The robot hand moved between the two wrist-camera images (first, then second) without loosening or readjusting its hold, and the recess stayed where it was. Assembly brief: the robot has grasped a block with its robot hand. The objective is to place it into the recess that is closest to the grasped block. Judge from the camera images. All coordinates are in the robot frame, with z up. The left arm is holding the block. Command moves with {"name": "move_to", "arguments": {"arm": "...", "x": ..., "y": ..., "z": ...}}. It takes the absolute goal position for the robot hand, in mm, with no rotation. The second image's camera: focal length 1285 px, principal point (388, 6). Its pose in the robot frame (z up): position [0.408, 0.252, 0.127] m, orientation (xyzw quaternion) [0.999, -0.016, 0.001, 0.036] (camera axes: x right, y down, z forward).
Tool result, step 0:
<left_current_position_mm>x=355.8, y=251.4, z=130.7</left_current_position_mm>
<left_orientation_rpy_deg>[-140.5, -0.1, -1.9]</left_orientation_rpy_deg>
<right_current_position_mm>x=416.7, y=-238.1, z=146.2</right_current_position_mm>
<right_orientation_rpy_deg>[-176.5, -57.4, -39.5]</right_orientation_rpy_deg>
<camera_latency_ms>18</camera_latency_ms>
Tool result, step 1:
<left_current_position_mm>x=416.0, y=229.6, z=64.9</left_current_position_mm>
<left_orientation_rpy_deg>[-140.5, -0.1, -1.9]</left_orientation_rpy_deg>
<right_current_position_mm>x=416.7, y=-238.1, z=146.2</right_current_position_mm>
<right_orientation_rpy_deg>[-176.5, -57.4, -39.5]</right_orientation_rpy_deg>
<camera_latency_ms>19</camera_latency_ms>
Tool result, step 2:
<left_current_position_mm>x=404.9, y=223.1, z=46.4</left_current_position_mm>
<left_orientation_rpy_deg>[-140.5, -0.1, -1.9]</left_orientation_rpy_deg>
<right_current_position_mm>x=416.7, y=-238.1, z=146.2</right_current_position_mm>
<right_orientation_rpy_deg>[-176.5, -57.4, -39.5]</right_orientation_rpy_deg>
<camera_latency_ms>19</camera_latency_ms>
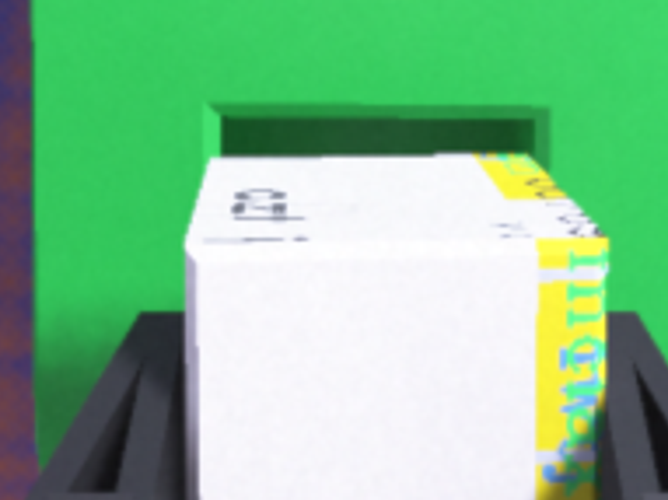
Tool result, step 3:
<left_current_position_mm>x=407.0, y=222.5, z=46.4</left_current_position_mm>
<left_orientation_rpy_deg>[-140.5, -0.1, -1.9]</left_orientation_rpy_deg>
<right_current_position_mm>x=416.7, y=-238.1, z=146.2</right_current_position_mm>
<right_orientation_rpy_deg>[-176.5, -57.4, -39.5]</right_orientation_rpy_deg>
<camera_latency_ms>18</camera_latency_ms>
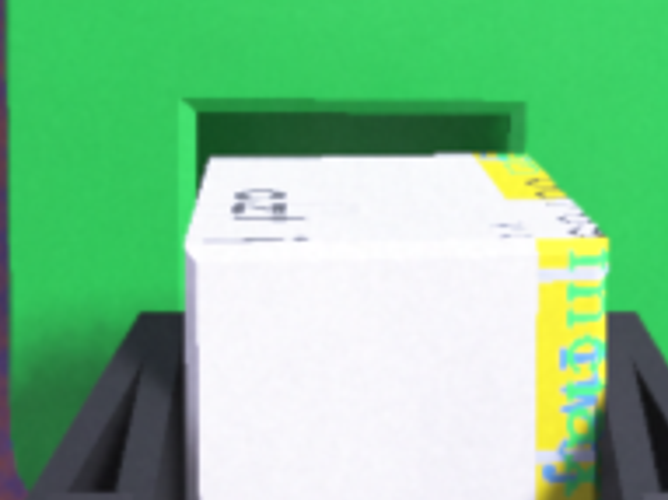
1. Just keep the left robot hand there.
{"name": "move_to", "arguments": {"arm": "left", "x": 407.0, "y": 222.5, "z": 46.4}}
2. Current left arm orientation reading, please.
[-140.5, -0.1, -1.9]
